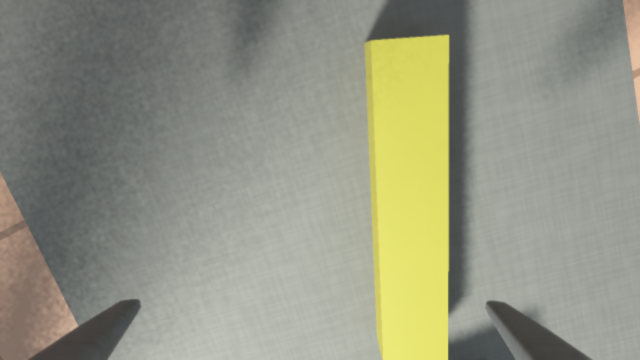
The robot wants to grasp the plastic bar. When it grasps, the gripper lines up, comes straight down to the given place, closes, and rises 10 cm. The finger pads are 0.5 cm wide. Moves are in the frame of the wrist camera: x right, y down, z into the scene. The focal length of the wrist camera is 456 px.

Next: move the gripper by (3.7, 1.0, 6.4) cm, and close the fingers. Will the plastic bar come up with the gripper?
Yes

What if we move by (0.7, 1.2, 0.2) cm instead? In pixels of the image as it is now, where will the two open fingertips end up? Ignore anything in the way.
(166, 341) and (505, 342)

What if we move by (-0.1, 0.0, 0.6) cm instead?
(145, 299) and (475, 300)

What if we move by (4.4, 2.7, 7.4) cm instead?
(296, 318) and (521, 319)

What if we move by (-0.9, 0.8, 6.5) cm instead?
(177, 282) and (413, 283)
